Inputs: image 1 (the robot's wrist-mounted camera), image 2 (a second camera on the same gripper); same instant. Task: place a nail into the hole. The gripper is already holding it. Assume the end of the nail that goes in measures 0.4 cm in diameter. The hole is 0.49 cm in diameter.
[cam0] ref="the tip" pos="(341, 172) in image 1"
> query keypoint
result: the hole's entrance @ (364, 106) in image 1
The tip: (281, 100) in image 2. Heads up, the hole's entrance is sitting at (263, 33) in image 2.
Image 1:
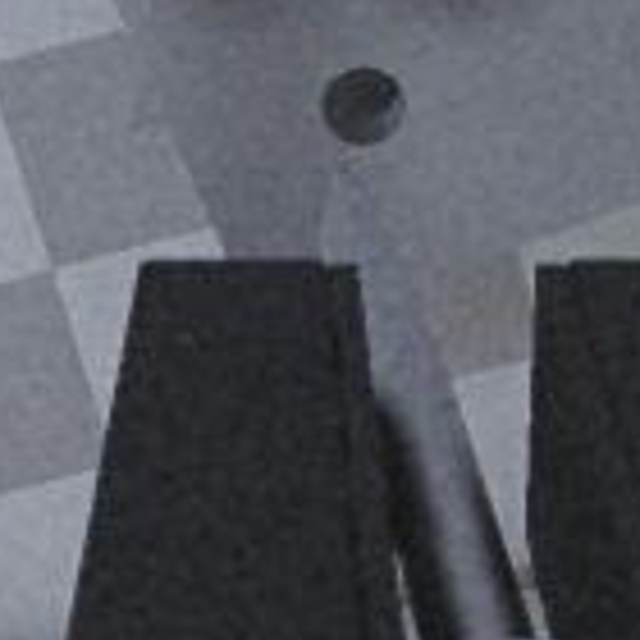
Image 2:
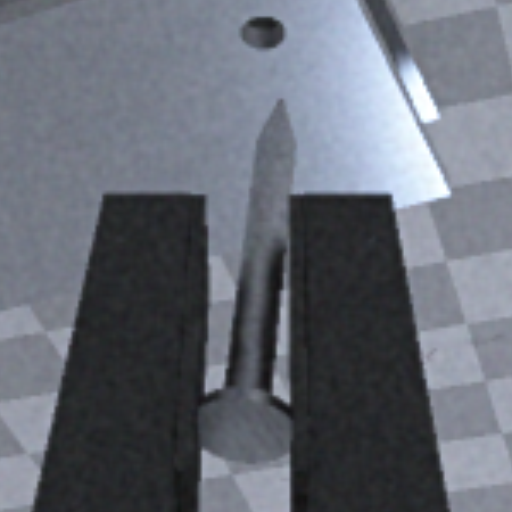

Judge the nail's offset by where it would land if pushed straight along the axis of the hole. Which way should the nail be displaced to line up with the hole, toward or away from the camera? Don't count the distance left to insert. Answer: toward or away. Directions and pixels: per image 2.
toward
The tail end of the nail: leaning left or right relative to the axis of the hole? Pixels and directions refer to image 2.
left
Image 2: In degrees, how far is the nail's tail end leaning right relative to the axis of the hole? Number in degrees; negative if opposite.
-5
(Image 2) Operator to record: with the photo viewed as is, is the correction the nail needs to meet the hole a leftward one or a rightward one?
Leftward
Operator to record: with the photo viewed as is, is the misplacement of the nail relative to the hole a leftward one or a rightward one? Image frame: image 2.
Rightward
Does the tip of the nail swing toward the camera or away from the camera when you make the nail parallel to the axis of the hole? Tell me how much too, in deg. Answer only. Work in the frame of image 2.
toward, 1°
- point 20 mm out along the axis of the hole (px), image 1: (398, 308)
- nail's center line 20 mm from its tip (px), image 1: (415, 426)
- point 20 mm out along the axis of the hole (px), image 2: (261, 175)
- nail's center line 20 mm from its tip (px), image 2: (263, 258)
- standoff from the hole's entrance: 9 mm
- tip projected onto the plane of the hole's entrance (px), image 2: (280, 39)
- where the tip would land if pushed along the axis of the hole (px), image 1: (330, 92)
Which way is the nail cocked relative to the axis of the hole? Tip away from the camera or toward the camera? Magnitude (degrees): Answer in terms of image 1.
toward, 2°
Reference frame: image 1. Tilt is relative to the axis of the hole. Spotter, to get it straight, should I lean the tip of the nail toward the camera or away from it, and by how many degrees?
Away from the camera, 2°
